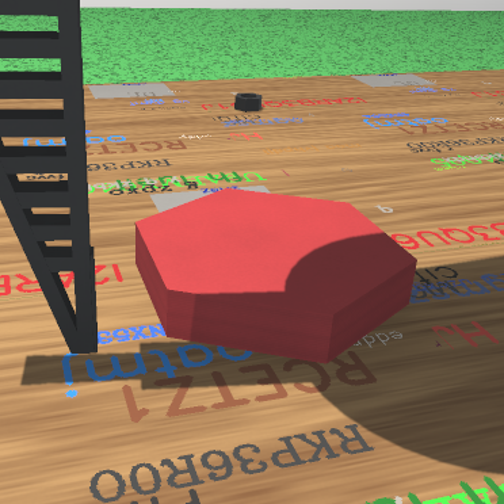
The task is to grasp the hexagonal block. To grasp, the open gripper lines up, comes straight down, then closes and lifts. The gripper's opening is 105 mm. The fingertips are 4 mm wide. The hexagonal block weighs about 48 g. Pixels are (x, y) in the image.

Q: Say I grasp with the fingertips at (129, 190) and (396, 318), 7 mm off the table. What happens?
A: It's held firmly, and lifts cleanly.
